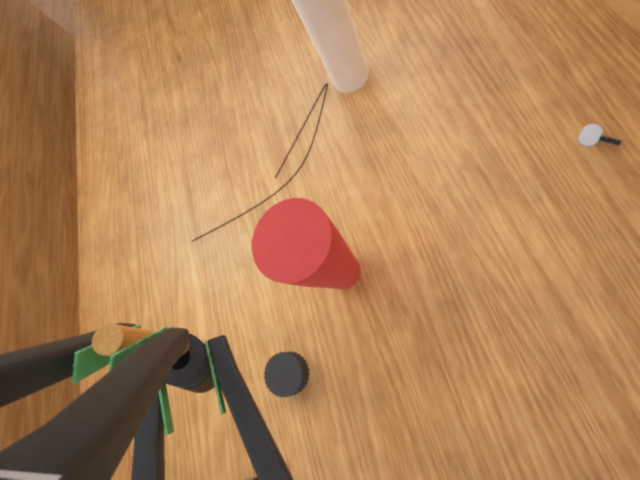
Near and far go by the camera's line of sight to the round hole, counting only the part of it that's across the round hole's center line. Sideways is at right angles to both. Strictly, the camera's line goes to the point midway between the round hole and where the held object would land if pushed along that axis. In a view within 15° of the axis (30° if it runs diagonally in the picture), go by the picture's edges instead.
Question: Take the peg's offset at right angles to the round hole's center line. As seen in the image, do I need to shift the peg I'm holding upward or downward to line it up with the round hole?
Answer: downward
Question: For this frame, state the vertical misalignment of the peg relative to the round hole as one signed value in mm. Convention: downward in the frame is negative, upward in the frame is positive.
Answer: +4.7 mm
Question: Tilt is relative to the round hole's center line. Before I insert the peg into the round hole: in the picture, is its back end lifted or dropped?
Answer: Dropped
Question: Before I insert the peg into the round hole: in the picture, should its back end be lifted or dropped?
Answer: Lifted
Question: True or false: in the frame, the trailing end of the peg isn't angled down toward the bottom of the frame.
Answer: False
